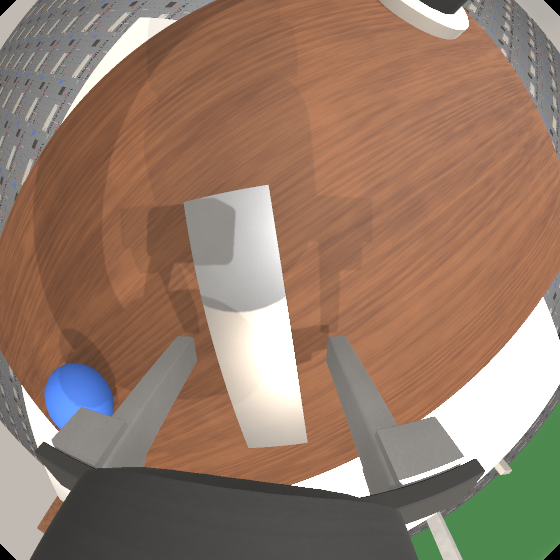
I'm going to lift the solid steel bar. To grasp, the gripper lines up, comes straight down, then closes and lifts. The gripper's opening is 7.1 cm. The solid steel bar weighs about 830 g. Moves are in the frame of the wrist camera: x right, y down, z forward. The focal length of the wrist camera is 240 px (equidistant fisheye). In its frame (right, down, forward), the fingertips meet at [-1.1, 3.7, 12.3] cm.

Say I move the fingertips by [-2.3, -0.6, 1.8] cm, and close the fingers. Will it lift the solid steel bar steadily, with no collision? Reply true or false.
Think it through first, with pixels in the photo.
Open fingertips: [172, 329] and [283, 331]
Their height above the table: -0.2 cm
Way in: a finger hits the solid steel bar at [294, 354].
Answer: false

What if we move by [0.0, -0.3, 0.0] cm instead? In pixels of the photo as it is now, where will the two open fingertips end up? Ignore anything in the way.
[196, 344] and [326, 344]

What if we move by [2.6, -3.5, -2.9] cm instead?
[230, 286] and [398, 283]

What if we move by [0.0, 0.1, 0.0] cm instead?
[196, 349] and [326, 349]

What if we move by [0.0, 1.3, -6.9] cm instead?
[134, 439] and [364, 449]

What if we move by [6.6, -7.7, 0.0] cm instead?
[316, 207] and [428, 215]
